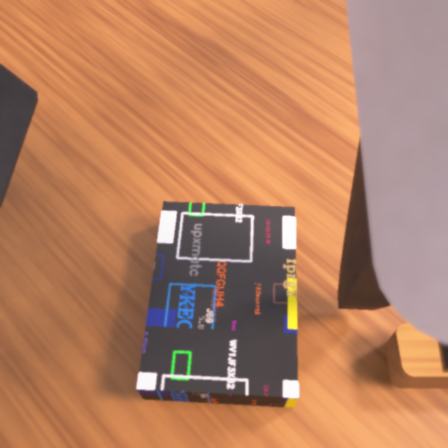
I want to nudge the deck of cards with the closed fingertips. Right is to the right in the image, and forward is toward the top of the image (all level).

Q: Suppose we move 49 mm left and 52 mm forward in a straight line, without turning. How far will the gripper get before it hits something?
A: About 24 mm
